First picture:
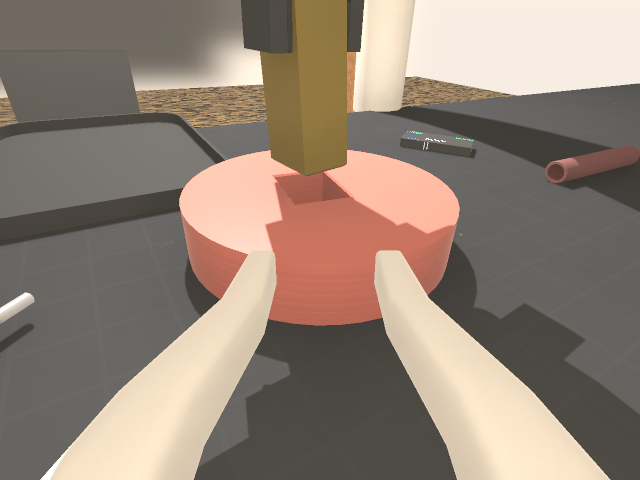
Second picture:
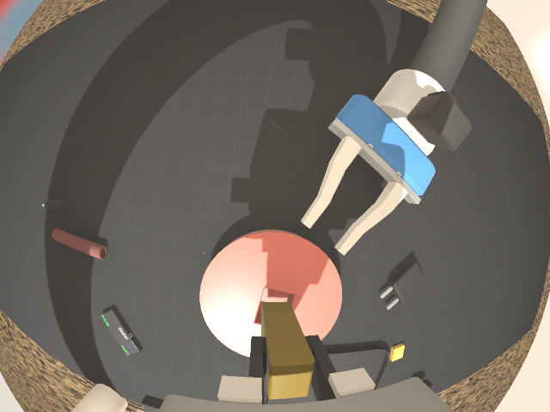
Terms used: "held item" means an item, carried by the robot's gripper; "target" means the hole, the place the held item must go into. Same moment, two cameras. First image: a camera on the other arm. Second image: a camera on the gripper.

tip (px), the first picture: (307, 163)
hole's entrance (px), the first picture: (310, 185)
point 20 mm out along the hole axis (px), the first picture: (311, 143)
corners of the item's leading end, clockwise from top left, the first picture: (274, 160), (309, 152), (343, 166), (306, 176)
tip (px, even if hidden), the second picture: (275, 317)
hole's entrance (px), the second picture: (274, 309)
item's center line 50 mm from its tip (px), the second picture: (284, 355)
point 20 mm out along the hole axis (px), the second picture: (275, 320)
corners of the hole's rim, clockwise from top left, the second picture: (264, 288), (294, 294), (283, 328), (254, 322)
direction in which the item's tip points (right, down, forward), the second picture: [-0.11, -0.01, 0.99]
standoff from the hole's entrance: 10.0 mm
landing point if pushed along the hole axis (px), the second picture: (274, 312)
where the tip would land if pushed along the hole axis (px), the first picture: (307, 183)
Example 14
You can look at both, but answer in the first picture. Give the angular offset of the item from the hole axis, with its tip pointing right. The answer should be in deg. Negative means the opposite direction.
4
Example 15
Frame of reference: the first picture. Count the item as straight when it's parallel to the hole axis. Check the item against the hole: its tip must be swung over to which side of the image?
Left
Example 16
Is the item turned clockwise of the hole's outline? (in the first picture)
No.
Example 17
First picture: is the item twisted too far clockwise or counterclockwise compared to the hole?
counterclockwise
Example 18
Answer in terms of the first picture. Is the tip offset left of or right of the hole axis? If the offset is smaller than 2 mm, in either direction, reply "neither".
neither
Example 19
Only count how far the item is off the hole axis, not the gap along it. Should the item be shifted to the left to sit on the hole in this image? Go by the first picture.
No
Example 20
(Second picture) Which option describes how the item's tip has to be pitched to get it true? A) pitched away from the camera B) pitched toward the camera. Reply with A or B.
A
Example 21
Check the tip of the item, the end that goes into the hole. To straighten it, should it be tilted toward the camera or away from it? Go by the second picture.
Away from it
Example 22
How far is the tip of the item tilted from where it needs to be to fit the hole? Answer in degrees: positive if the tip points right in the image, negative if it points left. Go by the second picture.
-2°
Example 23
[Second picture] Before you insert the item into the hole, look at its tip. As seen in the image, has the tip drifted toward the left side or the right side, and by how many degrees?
The left side, 2 degrees
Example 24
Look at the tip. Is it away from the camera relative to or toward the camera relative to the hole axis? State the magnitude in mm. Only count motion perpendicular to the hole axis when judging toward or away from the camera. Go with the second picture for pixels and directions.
away, 2.7 mm
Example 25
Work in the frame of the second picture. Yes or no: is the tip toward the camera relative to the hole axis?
no
